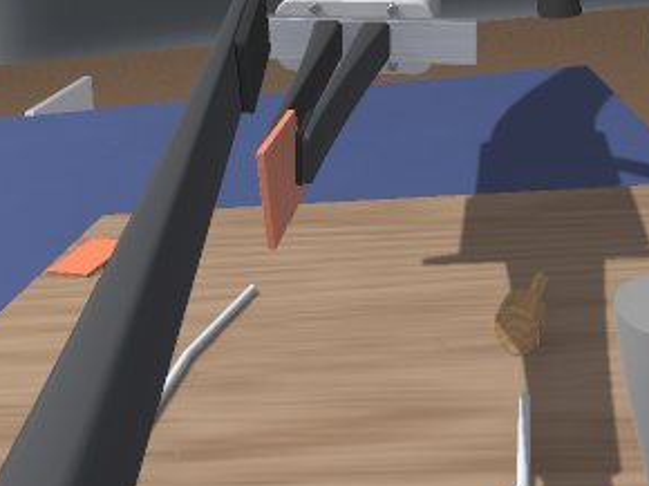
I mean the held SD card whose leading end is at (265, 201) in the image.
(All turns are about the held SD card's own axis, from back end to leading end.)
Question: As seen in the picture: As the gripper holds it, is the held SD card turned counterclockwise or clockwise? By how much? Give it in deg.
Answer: 7° counterclockwise

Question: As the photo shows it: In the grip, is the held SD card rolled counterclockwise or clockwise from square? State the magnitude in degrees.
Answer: 7° counterclockwise

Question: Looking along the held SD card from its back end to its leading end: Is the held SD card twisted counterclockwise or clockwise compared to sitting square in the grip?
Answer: clockwise

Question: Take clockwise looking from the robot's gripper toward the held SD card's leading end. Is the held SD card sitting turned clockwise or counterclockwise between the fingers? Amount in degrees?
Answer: 7° clockwise
